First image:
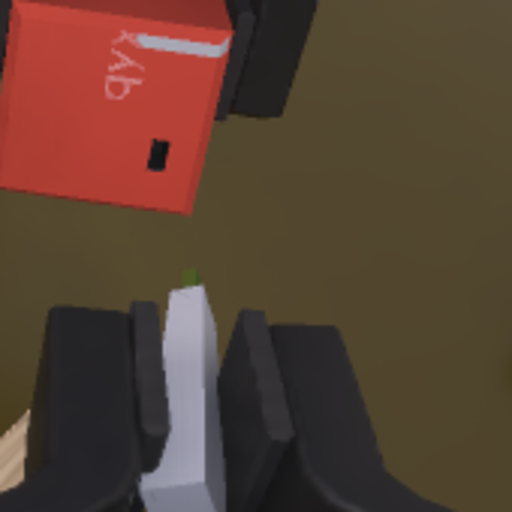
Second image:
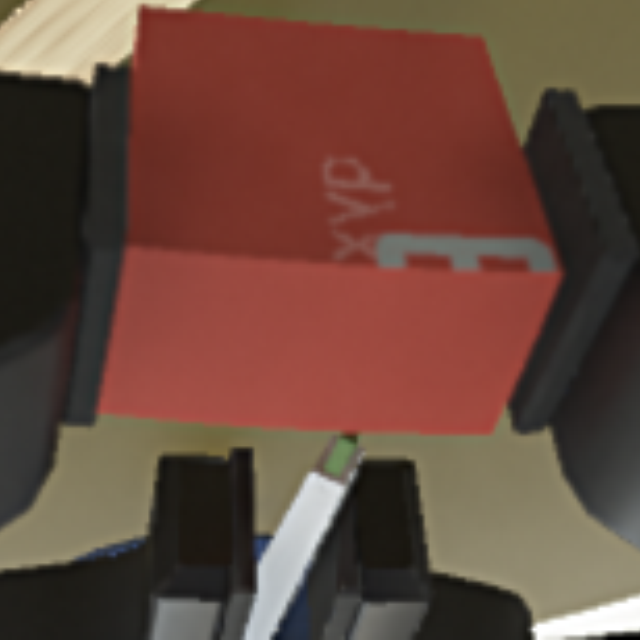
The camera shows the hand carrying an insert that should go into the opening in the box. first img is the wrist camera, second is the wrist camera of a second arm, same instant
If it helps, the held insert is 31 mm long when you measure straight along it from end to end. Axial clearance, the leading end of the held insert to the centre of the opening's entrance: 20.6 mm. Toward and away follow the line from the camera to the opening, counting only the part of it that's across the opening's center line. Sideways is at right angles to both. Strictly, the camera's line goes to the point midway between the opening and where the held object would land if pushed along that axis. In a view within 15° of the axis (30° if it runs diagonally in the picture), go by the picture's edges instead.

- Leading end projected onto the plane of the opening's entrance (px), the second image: (414, 255)
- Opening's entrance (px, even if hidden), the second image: (374, 274)
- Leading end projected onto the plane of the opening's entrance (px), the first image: (182, 176)
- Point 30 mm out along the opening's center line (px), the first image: (169, 321)
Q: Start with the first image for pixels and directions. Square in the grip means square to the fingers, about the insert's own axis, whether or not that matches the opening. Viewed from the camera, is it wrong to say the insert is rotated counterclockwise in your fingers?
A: No
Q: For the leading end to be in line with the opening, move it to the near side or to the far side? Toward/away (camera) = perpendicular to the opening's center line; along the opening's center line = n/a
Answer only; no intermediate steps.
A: Near side
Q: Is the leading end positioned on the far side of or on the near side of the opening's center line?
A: Far side
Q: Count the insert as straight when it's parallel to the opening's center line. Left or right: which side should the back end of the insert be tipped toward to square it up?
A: Right
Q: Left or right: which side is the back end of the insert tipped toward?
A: Left
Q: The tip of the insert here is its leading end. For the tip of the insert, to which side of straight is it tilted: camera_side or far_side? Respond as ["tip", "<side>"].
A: ["tip", "far_side"]
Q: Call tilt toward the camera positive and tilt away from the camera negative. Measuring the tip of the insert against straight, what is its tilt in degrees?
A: -2.5°
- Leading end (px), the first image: (194, 282)
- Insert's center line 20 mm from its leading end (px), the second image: (288, 557)
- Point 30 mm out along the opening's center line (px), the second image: (294, 510)
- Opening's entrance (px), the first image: (158, 155)
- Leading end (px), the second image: (354, 428)
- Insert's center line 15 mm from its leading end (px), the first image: (191, 381)
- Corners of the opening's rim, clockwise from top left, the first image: (153, 139), (169, 141), (163, 171), (147, 169)
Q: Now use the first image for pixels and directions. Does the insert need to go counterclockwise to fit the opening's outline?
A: No
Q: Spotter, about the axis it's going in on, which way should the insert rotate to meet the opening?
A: Clockwise
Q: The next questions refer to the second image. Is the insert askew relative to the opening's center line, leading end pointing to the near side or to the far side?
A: Far side
